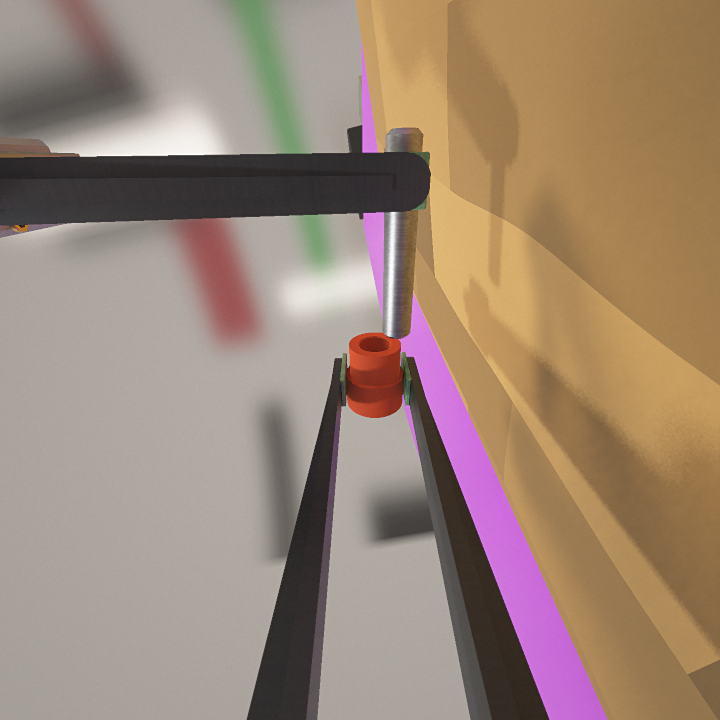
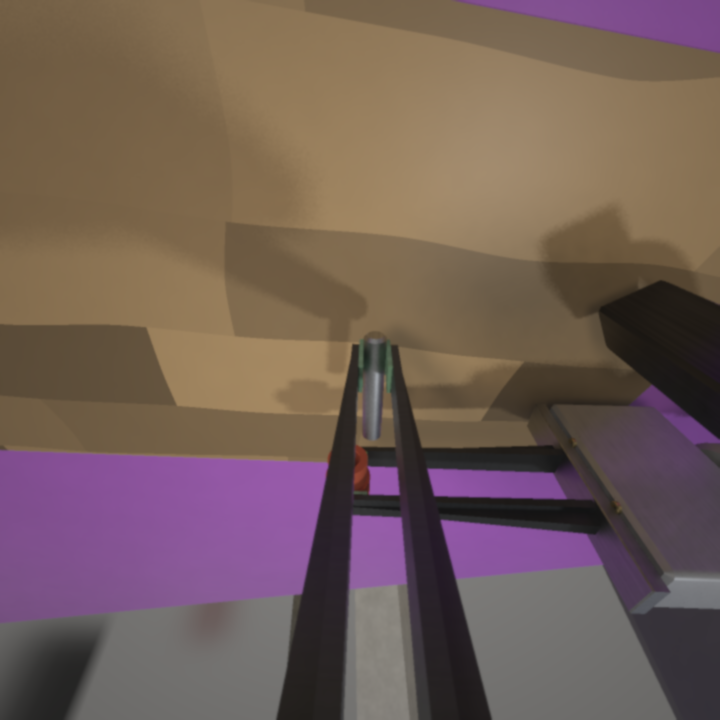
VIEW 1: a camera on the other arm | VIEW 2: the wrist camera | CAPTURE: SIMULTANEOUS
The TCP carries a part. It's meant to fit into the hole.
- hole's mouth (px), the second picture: (347, 458)
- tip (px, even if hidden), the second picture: (371, 435)
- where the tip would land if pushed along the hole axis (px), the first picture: (395, 358)
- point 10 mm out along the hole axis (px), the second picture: (347, 442)
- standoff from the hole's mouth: 8.4 mm

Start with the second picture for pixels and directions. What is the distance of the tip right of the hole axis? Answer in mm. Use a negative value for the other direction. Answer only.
10.3

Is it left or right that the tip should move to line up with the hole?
left
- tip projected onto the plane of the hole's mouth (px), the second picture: (370, 448)
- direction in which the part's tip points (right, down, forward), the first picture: [0.02, 0.85, 0.52]
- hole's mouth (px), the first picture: (374, 343)
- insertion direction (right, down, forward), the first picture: [0.02, 0.85, 0.52]

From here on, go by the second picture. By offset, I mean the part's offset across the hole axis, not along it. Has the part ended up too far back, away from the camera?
Yes

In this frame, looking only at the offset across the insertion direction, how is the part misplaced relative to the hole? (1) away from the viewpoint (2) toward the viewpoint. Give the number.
1
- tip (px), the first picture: (396, 334)
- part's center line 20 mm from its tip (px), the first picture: (398, 266)
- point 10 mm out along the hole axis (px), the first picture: (374, 316)
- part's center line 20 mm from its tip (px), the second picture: (372, 400)
